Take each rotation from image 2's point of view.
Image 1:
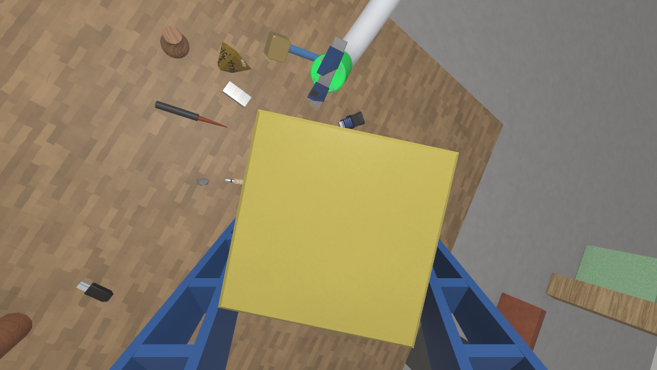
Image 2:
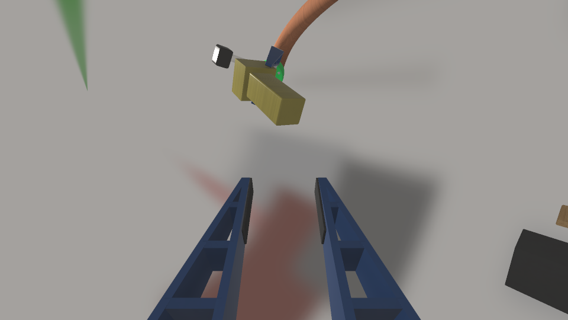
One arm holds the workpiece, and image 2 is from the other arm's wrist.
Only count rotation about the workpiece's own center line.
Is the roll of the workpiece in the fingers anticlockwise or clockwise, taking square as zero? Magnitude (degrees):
anticlockwise, 12.1°
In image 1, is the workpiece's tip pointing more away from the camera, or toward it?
away
